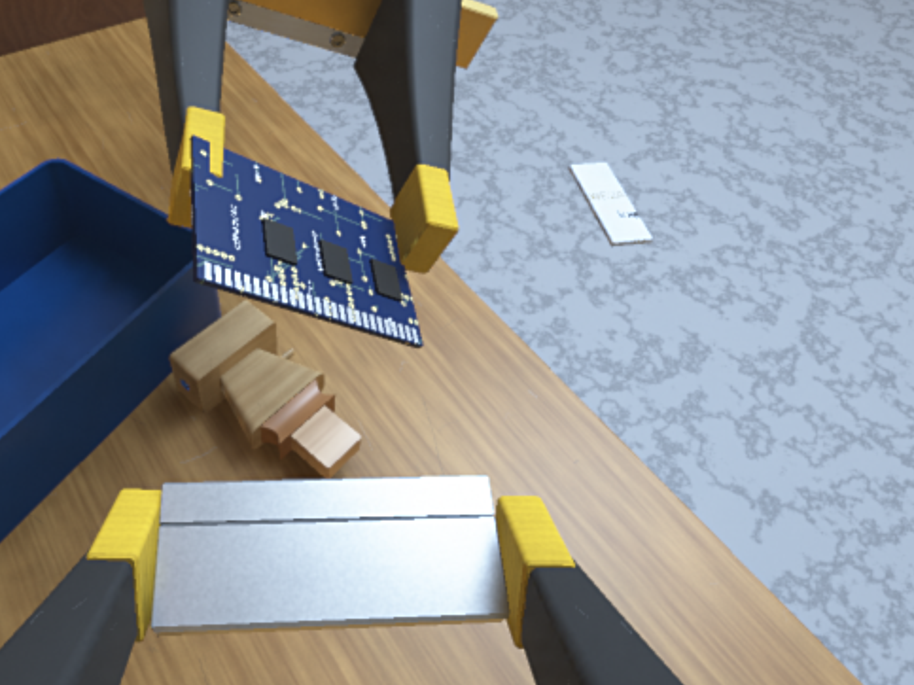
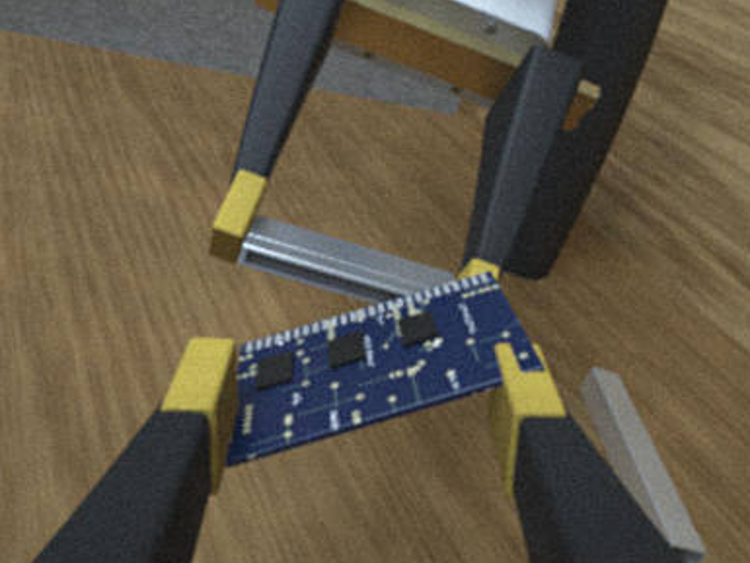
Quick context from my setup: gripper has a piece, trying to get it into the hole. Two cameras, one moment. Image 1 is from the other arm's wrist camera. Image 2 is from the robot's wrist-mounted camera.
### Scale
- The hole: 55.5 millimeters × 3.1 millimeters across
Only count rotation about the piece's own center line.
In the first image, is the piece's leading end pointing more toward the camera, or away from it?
toward
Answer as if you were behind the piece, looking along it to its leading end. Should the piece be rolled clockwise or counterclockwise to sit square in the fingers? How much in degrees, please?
clockwise, 17 deg
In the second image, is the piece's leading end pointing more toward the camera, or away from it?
away
